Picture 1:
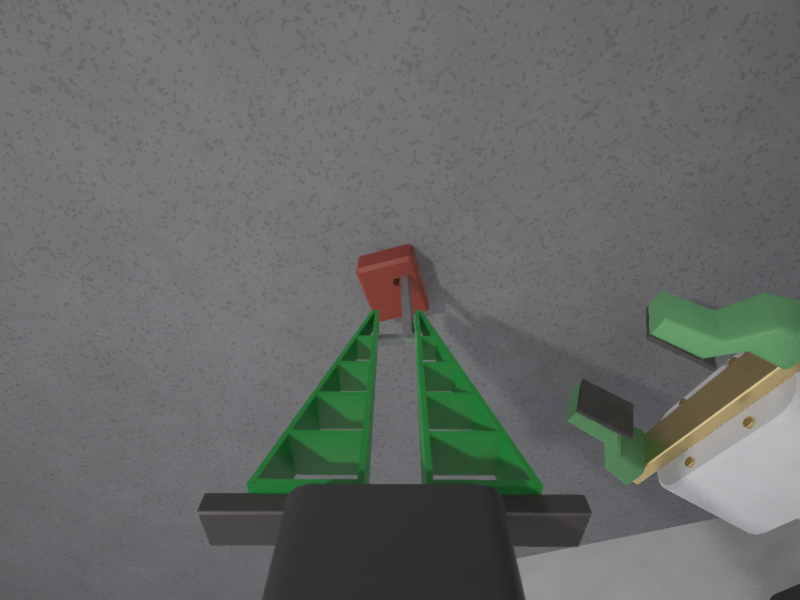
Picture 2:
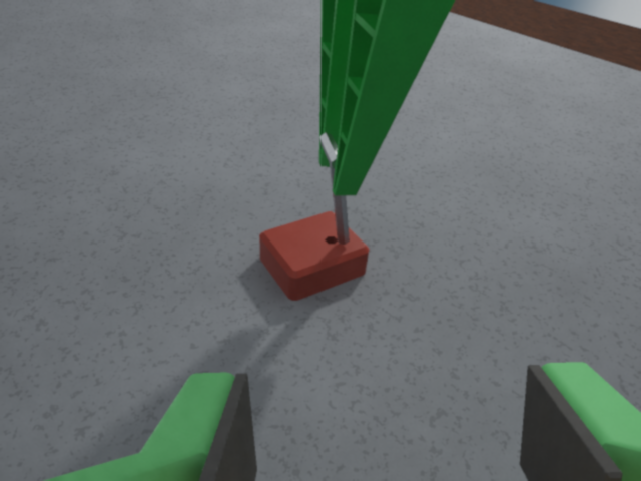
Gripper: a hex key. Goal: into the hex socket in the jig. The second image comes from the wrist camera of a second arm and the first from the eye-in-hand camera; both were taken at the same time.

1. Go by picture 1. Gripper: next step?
Tilt the hex key's back end 3° to the left and 10° nearer to the camera, pivoting on its tip. Twist it 17° anticlockwise, as seen from its back end. Move the hex key 3.3 mm to the left and 4.0 mm further from the camera. Then push it straight in.
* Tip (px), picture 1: (404, 277)
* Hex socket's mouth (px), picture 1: (397, 282)
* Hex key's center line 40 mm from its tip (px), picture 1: (409, 339)
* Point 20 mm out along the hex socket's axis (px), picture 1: (397, 305)
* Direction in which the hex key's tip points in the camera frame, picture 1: [-0.05, -0.72, 0.69]
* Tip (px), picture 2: (343, 240)
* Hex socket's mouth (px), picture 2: (331, 240)
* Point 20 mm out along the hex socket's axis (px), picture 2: (335, 199)
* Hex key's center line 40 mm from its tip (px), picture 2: (335, 159)
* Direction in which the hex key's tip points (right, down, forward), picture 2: [0.10, 0.71, 0.70]
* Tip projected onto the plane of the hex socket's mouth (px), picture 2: (343, 244)
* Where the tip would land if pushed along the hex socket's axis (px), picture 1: (404, 275)
